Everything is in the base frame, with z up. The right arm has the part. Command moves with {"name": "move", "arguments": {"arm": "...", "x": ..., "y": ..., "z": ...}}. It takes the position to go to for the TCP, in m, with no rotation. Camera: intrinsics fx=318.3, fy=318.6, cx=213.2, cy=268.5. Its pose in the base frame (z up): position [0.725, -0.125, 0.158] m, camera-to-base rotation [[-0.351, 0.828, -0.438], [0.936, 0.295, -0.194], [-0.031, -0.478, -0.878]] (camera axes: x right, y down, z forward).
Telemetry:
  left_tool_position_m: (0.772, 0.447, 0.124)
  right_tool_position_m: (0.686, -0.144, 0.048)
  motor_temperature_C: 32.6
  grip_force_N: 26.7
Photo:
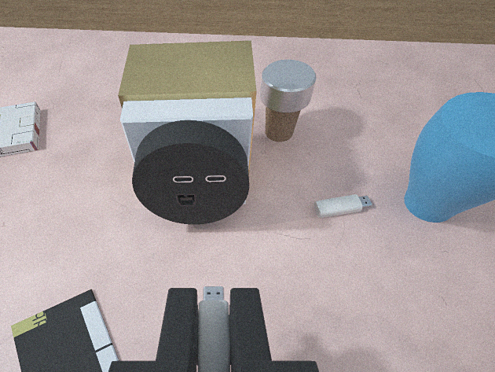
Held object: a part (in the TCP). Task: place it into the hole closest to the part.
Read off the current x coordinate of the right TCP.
0.686 m

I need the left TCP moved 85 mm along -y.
{"name": "move", "arguments": {"arm": "left", "x": 0.772, "y": 0.362, "z": 0.124}}

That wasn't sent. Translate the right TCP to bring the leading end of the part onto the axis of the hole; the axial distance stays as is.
{"name": "move", "arguments": {"arm": "right", "x": 0.686, "y": -0.143, "z": 0.047}}
